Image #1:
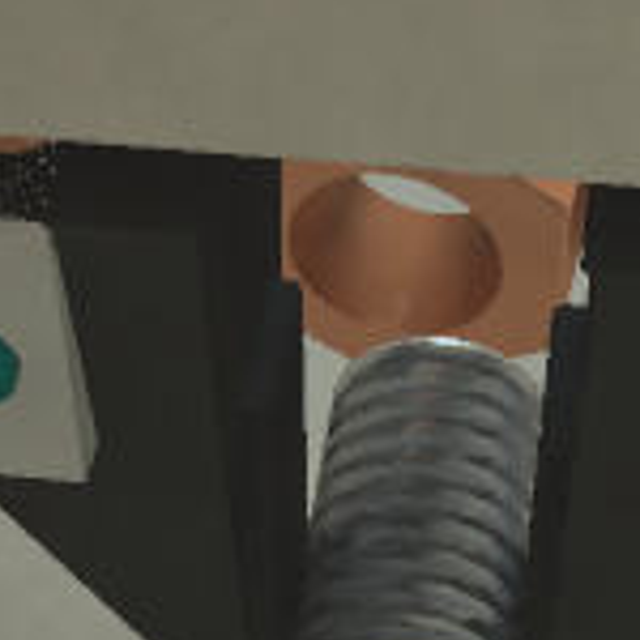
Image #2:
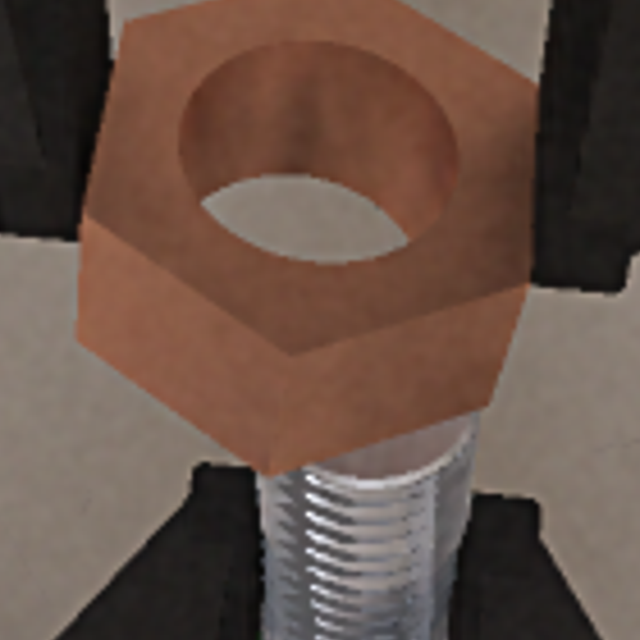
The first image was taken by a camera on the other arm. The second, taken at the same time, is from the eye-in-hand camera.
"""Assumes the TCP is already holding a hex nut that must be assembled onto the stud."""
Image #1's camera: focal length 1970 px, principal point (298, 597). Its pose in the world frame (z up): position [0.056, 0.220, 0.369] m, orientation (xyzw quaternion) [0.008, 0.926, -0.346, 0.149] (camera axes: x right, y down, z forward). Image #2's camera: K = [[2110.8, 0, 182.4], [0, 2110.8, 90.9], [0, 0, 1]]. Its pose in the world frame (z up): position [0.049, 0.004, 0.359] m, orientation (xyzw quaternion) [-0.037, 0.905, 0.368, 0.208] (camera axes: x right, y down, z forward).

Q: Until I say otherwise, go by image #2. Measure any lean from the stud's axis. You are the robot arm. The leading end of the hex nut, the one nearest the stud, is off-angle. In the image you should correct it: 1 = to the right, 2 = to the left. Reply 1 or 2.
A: 1

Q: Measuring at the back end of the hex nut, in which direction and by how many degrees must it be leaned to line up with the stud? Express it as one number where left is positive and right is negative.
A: +5.9°

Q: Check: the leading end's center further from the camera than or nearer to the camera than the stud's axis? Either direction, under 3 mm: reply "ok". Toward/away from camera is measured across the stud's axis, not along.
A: ok
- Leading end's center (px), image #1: (393, 257)
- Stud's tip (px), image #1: (440, 405)
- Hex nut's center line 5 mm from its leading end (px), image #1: (408, 211)
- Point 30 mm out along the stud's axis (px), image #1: (482, 119)
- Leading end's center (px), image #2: (294, 278)
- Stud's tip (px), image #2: (368, 386)
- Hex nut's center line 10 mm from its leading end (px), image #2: (311, 183)
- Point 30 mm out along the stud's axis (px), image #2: (383, 105)
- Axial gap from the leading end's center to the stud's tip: 13.2 mm
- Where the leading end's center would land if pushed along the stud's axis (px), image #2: (293, 390)
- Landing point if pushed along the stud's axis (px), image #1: (371, 390)
